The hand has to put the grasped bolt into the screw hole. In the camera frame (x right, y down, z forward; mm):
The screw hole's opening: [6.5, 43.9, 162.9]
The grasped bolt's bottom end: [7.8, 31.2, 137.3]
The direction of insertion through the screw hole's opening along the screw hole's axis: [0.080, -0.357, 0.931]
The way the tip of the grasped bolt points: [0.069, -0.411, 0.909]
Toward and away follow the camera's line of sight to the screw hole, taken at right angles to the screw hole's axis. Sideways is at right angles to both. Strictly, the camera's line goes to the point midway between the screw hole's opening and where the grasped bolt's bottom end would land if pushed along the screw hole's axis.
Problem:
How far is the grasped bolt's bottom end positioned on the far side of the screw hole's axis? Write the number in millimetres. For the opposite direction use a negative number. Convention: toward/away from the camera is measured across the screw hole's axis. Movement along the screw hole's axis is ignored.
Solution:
-21.1

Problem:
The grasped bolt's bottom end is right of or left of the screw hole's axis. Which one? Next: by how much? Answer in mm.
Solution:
Right, 2.2 mm

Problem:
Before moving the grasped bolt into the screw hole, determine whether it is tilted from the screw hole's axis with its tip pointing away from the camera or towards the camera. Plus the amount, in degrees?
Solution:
Towards, 3 deg

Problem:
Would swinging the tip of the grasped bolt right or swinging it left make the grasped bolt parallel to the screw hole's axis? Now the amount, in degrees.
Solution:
Right, 1 deg
